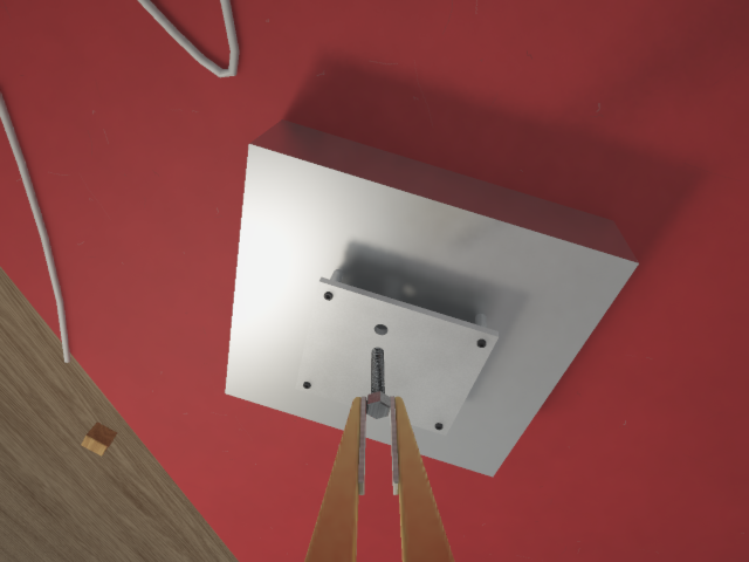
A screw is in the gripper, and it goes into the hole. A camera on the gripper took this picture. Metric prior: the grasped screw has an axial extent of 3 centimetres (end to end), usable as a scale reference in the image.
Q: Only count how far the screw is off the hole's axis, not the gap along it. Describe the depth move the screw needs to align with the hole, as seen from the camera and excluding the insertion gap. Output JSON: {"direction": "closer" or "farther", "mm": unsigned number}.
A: {"direction": "farther", "mm": 7.6}

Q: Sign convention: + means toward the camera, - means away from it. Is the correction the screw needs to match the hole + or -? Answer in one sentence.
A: The correction is -.

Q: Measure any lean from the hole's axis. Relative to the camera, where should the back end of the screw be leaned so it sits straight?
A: Away from the camera

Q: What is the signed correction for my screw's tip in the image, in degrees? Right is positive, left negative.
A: 9°

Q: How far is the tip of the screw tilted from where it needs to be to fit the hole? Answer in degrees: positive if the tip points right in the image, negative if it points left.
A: -9°

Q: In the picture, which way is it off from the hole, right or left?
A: right

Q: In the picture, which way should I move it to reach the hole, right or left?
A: left
